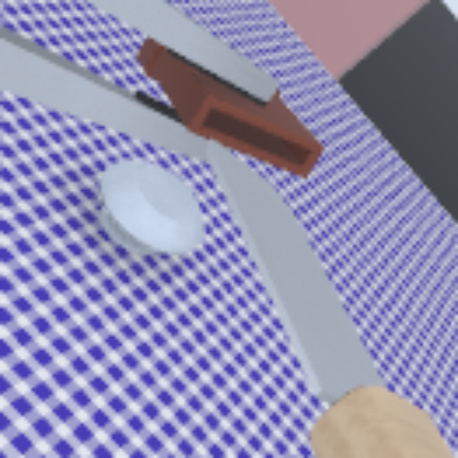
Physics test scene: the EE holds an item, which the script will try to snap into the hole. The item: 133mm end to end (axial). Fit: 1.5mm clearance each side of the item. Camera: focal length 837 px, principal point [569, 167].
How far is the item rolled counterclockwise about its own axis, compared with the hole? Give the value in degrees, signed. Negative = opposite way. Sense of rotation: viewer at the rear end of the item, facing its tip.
-17

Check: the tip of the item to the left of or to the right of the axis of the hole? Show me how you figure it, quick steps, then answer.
Tip at [240, 161], hole at [259, 139]
Gap along the axis ≈ 26.3 mm
Pushed straight in, it lands at [208, 114]
Its miss has a component of 45.6 px left
Scale that way ≈ 4.77 px/mm
Offset = 45.6 / 4.77 = 9.6 mm
Final answer: Left

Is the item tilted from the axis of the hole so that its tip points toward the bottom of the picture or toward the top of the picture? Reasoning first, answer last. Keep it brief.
Tip at [240, 161]
50 mm back along its center line: [327, 337]
If it were straight, that would be at [328, 291]
The difference has a component of 46.2 px toward the bottom of the picture
At about 5.35 px/mm, that's 46.2 / 5.35 = 8.6 mm
Its rear end leans asin(8.6 / 50) = 10° that way, so its tip points toward the top of the picture
Final answer: Up

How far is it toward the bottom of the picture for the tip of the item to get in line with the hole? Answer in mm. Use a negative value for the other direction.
8.6

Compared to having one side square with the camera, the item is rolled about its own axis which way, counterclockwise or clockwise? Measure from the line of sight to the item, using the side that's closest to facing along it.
Counterclockwise
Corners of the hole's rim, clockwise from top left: [212, 109], [312, 152], [303, 167], [202, 125]
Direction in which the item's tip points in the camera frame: [-0.53, -0.54, 0.65]
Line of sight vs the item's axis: 36°
